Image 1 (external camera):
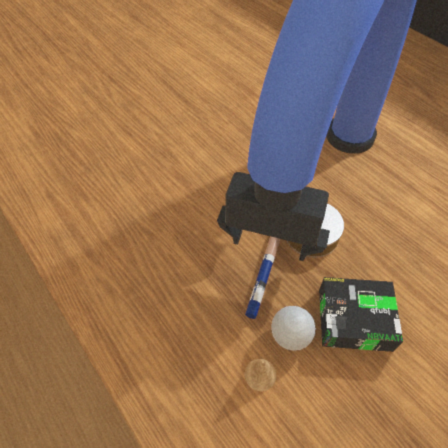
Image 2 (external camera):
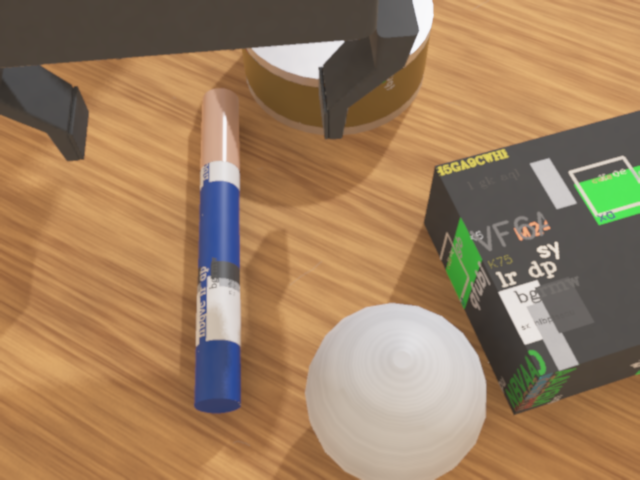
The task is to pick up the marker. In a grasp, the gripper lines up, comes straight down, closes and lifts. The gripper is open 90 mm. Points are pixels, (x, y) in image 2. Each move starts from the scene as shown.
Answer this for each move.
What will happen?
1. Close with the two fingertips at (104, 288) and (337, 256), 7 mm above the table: It's held firmly, and lifts cleanly.
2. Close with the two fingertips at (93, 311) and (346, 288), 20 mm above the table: The fingers miss it, and close on air.
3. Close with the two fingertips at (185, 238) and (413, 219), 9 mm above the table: A finger hits the box on the way in.
